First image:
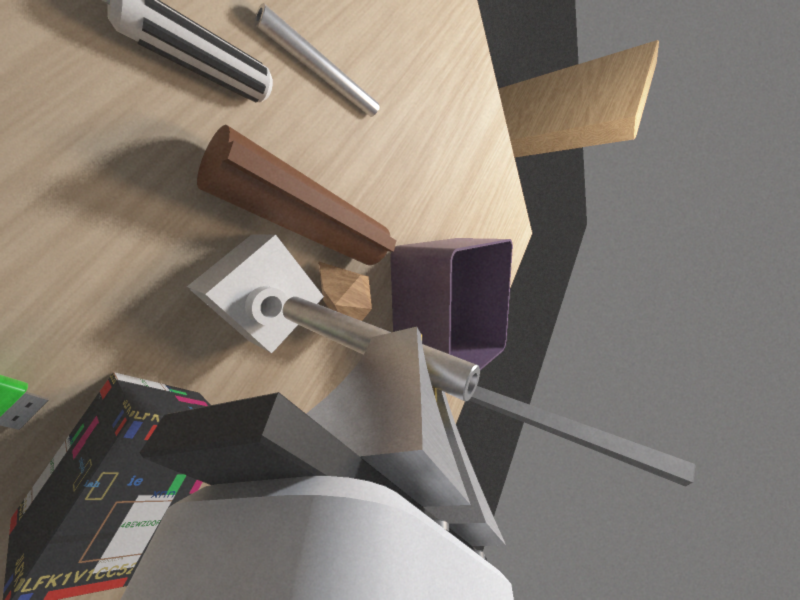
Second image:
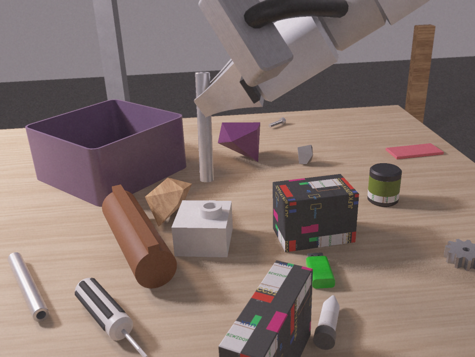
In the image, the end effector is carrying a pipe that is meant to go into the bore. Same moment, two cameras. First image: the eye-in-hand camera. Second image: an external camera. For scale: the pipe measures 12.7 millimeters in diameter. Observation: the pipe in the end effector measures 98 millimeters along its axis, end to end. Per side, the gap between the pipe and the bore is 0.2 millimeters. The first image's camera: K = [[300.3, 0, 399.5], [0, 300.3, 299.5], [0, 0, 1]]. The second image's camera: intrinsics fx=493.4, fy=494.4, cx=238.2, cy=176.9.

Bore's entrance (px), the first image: (271, 306)
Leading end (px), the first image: (293, 308)
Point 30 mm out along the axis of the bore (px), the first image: (299, 316)
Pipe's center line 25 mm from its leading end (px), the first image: (326, 322)
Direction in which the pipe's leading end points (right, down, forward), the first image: [-0.80, -0.24, 0.55]
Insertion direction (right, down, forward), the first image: [-0.76, -0.15, 0.63]
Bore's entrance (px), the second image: (210, 205)
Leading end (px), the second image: (206, 180)
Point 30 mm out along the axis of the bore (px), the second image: (208, 177)
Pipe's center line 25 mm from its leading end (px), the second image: (205, 153)
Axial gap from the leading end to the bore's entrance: 30.1 mm
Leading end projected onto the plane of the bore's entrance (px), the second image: (208, 208)
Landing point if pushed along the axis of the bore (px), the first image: (265, 299)
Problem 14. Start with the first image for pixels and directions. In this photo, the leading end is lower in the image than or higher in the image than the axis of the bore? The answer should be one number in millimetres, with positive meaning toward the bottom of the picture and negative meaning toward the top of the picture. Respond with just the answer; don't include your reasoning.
-2.9
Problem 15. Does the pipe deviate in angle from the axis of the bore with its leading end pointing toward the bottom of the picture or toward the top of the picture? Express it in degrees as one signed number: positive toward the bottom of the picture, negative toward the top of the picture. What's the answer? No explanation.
-3
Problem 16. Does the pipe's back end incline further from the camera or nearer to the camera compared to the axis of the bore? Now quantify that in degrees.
7° further
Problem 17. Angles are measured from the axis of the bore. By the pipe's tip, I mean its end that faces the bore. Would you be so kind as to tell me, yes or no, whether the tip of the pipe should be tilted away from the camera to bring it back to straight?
Yes
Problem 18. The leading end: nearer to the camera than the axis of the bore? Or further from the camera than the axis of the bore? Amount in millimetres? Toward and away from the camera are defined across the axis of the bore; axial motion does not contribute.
4.9 mm nearer
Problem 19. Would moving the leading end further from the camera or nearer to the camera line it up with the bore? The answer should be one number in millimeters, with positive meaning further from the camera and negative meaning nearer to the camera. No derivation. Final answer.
4.9
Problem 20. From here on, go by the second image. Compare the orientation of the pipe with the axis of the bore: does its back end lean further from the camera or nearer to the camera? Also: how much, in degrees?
8° further
